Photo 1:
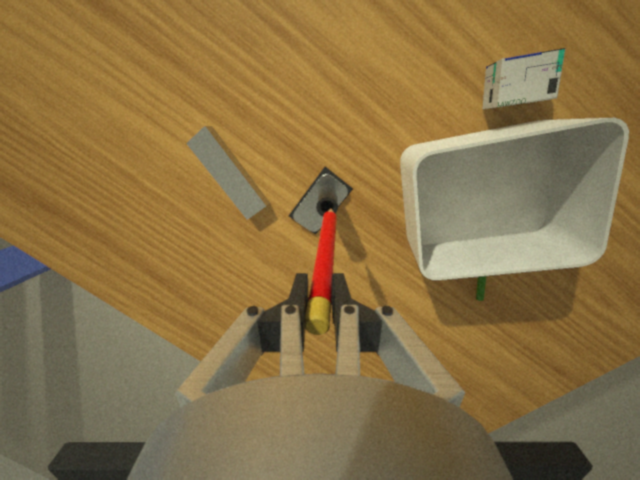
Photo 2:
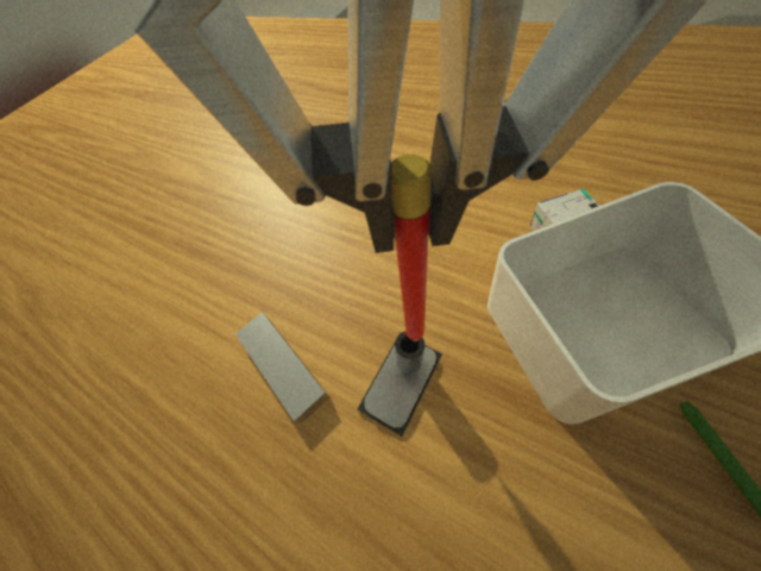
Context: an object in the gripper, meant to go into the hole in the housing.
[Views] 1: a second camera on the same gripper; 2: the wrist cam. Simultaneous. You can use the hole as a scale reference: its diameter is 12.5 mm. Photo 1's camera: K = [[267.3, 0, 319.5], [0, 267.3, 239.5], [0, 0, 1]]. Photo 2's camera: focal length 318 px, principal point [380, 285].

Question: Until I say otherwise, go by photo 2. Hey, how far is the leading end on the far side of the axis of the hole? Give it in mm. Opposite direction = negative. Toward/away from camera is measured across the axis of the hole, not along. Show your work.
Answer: Photo 2: leading end at [415, 340], hole at [409, 344]
Photo 1: leading end at [330, 209], hole at [327, 207]
Let g be the gap along the axis, d the offset away from photo 2's camera, and s the offset to the right in photo 2
s ≈ 3.4 mm
In photo 2 it looks 2.5 mm out along the axis: 0.3 g + 0.95 d - 0.03 s = 2.5
In photo 1 it looks 1.5 mm out along the axis: 0.35 g - 0.92 d + 0.2 s = 1.5
Solving: g = 5.2 mm, d = 1.1 mm
Answer: 1.1

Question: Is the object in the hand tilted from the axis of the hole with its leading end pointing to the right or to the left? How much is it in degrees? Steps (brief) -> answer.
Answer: Leading end at [415, 340]
50 mm back along its center line: [414, 310]
If it were straight, that would be at [418, 310]
The difference has a component of 4.2 px to the left
At about 1.98 px/mm, that's 4.2 / 1.98 = 2.1 mm
Its rear end leans asin(2.1 / 50) = 2° that way, so its leading end points to the right
Answer: right, 2 deg

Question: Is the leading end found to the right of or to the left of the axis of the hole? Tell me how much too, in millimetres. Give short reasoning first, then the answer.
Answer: Leading end at [415, 340], hole at [409, 344]
Gap along the axis ≈ 5.3 mm
Pushed straight in, it lands at [415, 343]
Its miss has a component of 5.2 px to the right
Scale that way ≈ 1.52 px/mm
Offset = 5.2 / 1.52 = 3.4 mm
Answer: right, 3.4 mm
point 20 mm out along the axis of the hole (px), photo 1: [326, 215]
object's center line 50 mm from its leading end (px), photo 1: [328, 233]
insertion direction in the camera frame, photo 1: [0.04, -0.46, 0.89]
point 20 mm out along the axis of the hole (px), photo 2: [410, 334]
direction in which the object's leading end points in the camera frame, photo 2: [0.11, 0.46, 0.88]
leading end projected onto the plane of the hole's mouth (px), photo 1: [330, 207]
